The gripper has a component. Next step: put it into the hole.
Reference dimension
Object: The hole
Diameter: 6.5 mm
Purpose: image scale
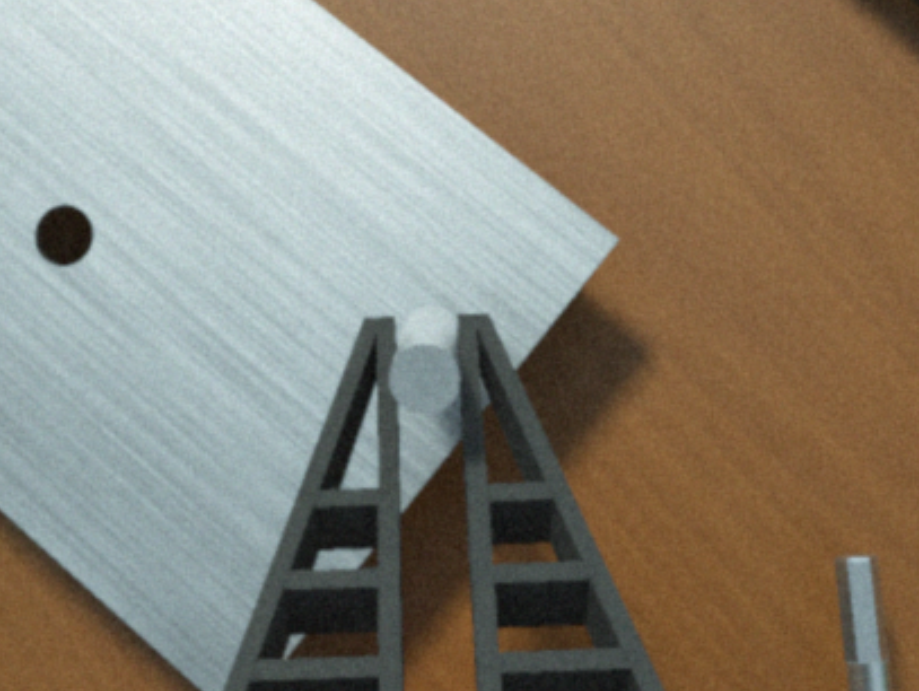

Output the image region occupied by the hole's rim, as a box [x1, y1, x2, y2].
[34, 204, 93, 266]

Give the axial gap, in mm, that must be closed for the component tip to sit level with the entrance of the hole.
5 mm

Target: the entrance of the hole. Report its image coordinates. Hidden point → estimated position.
(63, 235)

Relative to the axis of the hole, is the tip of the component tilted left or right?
left

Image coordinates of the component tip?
(430, 332)

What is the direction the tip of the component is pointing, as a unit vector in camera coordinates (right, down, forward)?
[0.03, -0.01, 1.00]

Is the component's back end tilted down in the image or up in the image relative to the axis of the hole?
down

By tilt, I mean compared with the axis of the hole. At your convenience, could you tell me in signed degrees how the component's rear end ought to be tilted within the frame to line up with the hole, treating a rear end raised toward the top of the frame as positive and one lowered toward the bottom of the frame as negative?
+6°

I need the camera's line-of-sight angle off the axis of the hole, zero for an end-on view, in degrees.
22

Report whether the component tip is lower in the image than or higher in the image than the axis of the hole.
lower

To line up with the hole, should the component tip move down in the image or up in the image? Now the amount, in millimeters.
10 mm up

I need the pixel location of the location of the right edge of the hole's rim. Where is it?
(93, 235)

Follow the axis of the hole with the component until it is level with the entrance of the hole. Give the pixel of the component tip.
(437, 333)

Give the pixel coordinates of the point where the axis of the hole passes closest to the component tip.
(44, 231)
